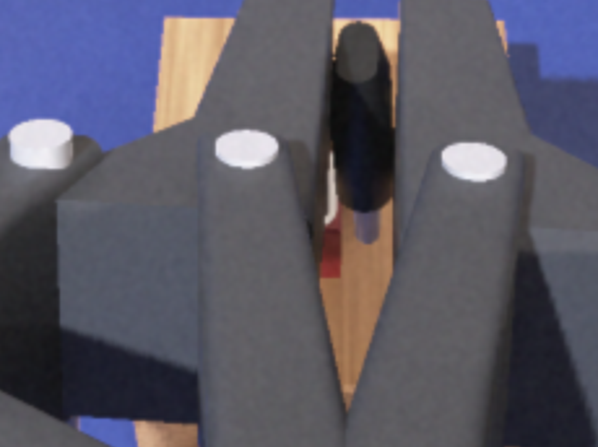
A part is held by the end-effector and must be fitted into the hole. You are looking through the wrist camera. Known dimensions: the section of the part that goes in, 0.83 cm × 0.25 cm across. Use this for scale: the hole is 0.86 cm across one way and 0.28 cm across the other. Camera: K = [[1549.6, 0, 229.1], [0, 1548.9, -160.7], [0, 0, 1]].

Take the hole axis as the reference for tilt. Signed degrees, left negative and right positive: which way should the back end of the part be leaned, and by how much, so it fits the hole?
+3°

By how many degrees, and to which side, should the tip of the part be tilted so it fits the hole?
3° to the left

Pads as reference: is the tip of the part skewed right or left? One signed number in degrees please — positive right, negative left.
4

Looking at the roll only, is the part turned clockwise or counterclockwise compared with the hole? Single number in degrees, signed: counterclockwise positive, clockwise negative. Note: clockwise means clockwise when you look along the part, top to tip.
-3

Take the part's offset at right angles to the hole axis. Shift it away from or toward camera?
Away

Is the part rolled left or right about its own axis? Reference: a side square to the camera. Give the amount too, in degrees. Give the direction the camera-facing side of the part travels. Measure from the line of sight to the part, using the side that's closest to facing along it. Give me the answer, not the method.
Left, 5°

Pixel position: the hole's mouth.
[316, 186]

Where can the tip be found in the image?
[368, 210]

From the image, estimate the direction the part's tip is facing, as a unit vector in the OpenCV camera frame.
[0.10, 0.74, 0.66]

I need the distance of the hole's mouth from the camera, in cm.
17.0 cm

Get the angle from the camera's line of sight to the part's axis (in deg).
35°

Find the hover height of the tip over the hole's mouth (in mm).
4.8 mm

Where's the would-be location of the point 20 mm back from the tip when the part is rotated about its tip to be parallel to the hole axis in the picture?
[373, 89]

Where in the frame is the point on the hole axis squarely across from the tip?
[316, 159]

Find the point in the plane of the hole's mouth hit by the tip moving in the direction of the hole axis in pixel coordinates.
[367, 236]
